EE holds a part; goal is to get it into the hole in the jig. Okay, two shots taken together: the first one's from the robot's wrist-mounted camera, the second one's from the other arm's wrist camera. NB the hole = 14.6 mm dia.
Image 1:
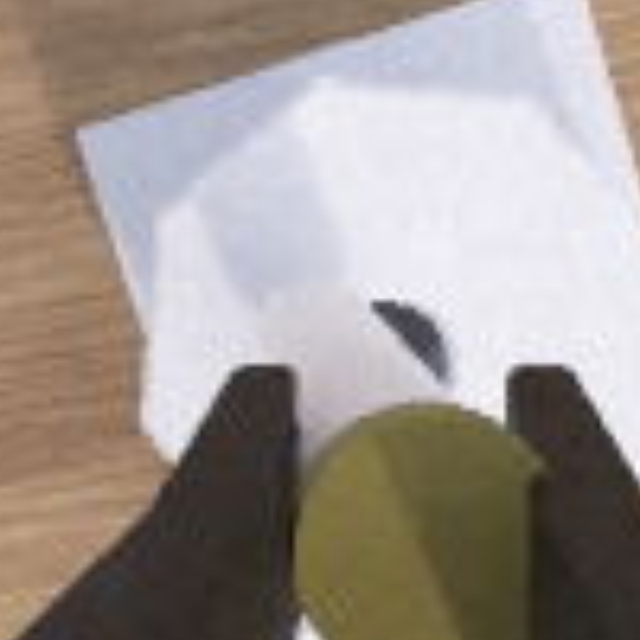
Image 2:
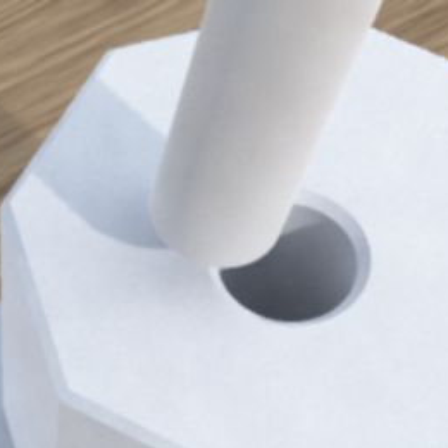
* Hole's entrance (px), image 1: [384, 366]
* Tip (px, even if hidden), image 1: [315, 337]
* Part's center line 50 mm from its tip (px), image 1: [355, 409]
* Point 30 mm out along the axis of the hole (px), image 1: [379, 410]
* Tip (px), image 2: [212, 217]
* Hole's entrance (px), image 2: [288, 255]
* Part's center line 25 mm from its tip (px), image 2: [277, 41]
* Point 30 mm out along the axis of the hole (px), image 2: [346, 61]
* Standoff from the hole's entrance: 5 mm
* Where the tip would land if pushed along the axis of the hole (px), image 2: [207, 246]
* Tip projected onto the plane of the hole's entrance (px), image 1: [318, 331]
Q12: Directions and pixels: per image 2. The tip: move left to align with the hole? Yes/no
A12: No
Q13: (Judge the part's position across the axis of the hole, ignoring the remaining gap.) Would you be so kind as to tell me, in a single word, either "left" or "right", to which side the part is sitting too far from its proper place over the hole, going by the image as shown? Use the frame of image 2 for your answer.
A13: left
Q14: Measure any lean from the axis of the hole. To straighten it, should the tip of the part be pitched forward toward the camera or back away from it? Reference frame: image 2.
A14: The tip should be pitched back away from the camera.
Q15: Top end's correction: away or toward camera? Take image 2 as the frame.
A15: toward
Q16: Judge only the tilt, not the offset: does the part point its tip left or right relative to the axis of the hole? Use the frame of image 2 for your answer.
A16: Left
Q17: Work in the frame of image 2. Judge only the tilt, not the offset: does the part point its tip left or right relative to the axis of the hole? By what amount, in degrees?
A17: Left, 5.3°
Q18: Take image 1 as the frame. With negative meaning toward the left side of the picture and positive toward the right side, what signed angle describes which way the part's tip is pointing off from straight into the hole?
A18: -6.7°
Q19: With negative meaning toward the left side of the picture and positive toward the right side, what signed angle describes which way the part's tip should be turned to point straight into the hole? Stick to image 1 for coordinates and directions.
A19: +6.7°
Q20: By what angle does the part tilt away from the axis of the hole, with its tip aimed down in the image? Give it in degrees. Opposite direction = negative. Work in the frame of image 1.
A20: 0.3
